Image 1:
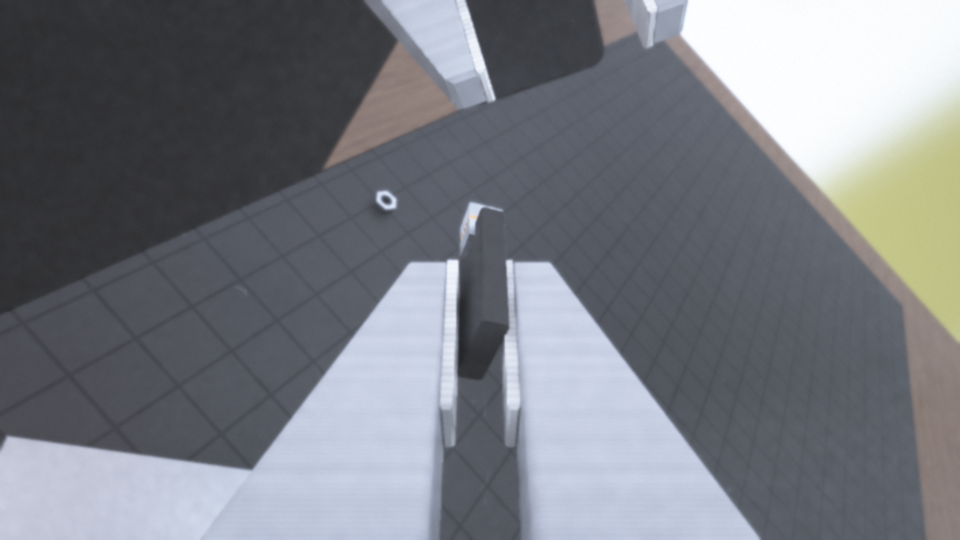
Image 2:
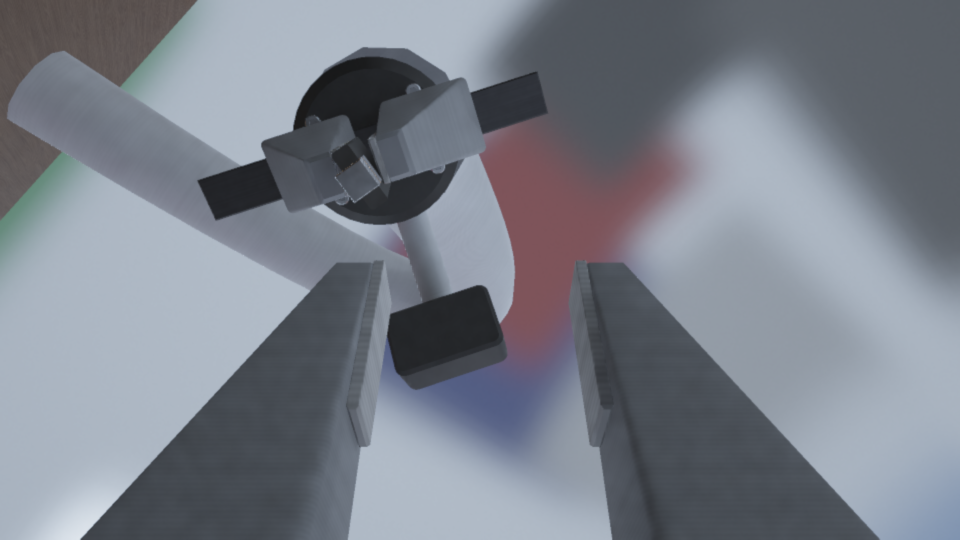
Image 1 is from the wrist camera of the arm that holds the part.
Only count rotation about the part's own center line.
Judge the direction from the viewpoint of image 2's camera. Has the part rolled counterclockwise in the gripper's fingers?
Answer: yes
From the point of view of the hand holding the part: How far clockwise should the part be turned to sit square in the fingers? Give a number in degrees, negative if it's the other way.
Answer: -17
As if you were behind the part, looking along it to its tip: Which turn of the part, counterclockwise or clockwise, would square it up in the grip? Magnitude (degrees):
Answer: counterclockwise, 17 degrees
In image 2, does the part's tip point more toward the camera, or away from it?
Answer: toward
